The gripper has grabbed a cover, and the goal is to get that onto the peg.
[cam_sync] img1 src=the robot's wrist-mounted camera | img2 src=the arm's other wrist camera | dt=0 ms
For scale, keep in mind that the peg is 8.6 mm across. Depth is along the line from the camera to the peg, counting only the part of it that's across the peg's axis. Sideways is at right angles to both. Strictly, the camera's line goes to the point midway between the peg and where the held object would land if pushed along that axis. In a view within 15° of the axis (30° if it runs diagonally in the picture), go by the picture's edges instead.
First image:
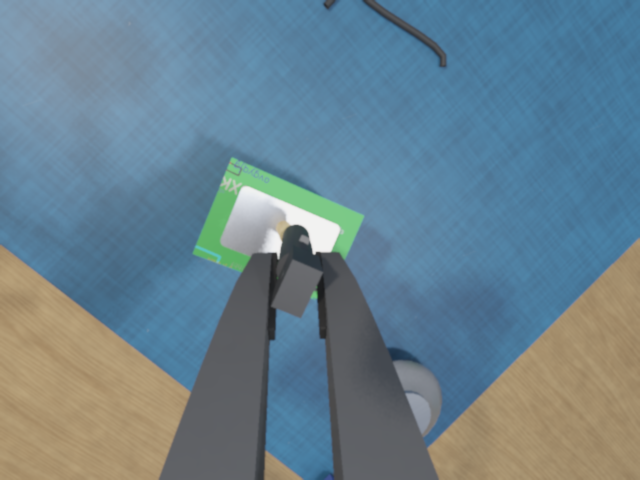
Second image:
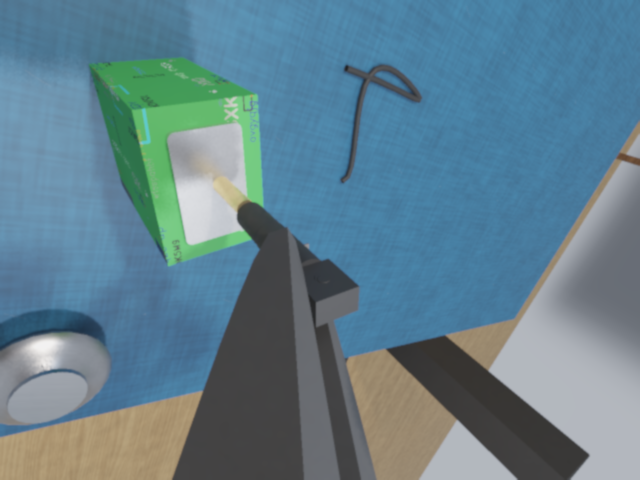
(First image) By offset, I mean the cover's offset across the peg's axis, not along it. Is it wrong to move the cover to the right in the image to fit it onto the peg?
Yes
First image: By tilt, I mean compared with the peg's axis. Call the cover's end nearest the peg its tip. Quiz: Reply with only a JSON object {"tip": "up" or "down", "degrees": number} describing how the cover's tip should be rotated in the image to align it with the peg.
{"tip": "down", "degrees": 2}
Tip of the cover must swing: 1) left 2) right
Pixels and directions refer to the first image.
1
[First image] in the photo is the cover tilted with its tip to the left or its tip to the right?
right
